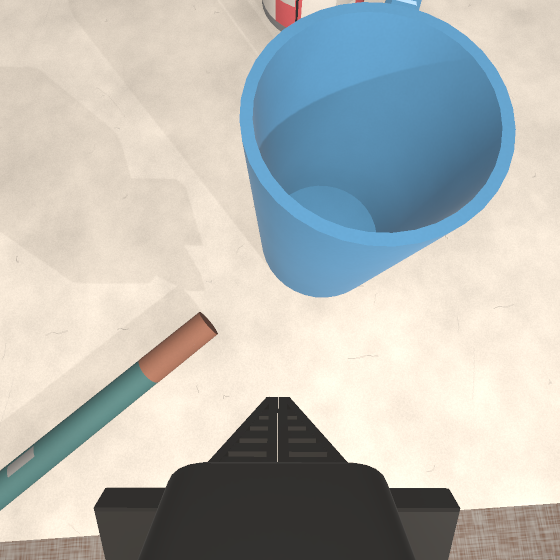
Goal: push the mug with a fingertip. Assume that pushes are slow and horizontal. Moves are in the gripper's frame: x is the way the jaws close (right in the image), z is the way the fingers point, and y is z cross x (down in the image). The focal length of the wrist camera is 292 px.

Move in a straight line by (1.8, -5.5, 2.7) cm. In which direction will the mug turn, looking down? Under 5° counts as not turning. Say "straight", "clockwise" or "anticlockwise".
straight
